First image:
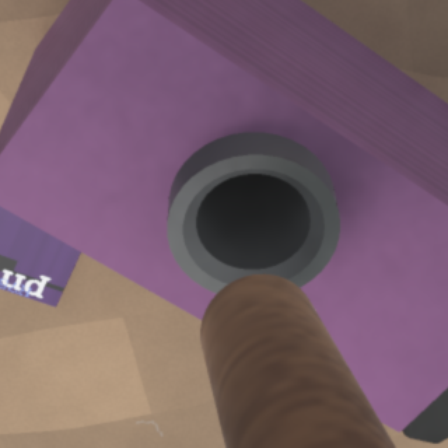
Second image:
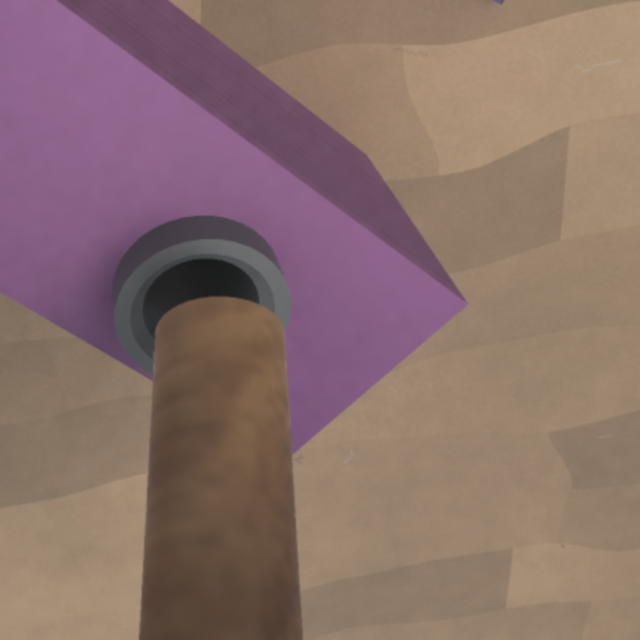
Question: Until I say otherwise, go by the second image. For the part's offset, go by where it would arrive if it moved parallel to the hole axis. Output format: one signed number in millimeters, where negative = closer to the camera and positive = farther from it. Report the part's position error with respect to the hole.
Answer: -7.0
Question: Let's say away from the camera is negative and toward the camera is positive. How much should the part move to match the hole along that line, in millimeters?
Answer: -7.0 mm
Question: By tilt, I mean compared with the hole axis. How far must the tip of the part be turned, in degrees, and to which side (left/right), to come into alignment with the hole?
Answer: 11 degrees, left
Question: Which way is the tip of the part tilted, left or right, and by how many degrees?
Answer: Right, 11 degrees
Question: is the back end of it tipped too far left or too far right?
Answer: left
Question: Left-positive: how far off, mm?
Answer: -1.6 mm
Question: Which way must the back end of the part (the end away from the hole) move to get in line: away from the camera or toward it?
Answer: Toward it
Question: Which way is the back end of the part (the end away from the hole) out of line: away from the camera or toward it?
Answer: Away from the camera
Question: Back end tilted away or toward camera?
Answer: away
